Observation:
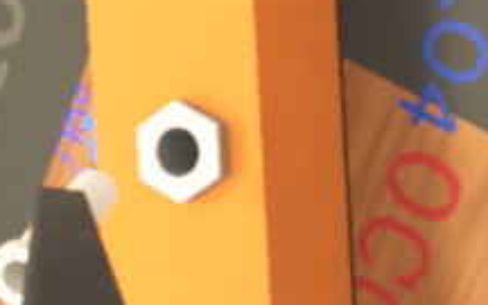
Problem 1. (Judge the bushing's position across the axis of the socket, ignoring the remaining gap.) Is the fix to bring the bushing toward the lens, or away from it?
Toward the lens, 2.0 mm.
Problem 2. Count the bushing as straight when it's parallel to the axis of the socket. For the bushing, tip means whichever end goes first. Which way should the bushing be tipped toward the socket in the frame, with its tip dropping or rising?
dropping
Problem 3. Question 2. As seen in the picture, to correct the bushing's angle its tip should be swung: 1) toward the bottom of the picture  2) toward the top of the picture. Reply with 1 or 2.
1
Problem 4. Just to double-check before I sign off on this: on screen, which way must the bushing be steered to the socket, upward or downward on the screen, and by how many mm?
Upward, 4.3 mm
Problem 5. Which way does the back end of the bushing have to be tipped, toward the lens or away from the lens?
Away from the lens
